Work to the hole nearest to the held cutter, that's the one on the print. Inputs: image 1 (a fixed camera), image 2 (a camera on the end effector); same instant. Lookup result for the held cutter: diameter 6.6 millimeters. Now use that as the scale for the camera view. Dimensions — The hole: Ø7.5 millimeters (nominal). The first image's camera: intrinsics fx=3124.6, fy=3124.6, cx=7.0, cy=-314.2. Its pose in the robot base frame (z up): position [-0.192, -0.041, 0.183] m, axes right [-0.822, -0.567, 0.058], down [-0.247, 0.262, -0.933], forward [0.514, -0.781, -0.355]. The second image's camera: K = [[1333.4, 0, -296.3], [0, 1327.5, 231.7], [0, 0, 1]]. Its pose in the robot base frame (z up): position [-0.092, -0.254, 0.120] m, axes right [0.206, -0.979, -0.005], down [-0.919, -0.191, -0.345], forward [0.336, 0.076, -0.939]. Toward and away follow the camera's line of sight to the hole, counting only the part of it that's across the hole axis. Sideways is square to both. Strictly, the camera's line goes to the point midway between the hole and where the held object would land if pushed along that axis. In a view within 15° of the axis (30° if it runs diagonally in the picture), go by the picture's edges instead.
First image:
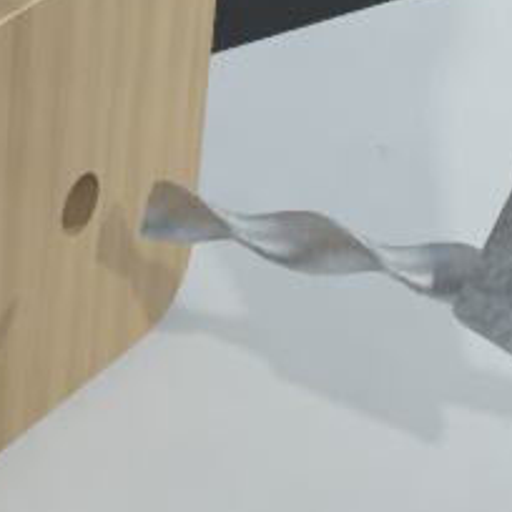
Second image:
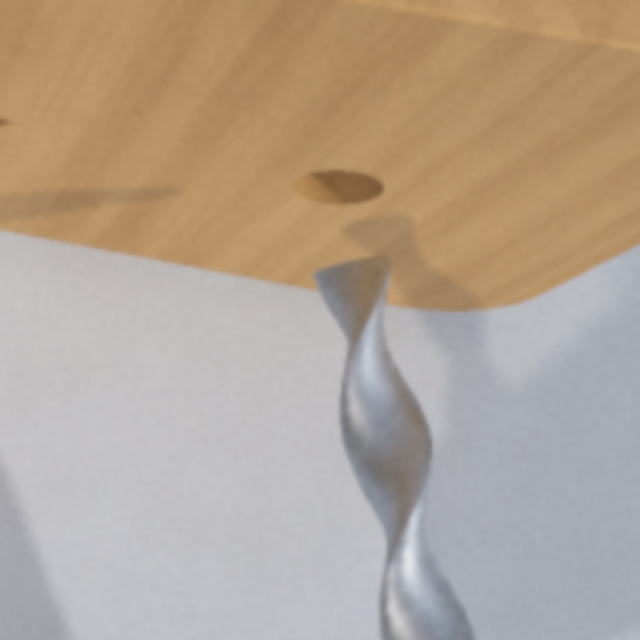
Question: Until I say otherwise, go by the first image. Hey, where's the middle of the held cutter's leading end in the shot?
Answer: (149, 208)
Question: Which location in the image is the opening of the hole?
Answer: (80, 204)
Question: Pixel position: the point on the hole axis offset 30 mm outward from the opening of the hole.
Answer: (316, 298)
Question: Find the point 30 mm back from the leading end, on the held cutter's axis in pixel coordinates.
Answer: (415, 265)
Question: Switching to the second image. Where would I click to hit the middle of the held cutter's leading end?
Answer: (351, 266)
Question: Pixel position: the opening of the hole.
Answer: (337, 187)
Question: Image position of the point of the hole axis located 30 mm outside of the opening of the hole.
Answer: (321, 513)
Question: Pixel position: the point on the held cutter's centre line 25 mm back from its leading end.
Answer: (410, 557)
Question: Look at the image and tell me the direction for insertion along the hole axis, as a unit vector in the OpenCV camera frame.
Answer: [0.21, -0.92, 0.34]
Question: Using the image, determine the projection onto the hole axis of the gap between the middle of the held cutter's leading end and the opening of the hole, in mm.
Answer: 9 mm
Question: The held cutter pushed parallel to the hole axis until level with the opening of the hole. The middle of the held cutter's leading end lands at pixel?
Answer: (355, 177)
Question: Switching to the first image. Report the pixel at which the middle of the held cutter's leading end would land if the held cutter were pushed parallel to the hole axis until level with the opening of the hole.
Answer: (84, 182)
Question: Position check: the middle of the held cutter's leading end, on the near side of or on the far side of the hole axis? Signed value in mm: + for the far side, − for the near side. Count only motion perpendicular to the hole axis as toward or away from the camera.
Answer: -1
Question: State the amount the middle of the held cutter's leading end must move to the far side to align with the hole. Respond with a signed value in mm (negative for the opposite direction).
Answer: 1
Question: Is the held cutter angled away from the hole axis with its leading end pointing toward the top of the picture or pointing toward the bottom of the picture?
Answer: down
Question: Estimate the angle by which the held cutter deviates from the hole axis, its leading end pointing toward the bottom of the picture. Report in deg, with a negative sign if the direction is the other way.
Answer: 9
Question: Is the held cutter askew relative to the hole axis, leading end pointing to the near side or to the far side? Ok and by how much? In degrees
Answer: near side, 8 degrees
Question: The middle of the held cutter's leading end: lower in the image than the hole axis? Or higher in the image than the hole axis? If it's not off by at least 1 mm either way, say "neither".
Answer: higher
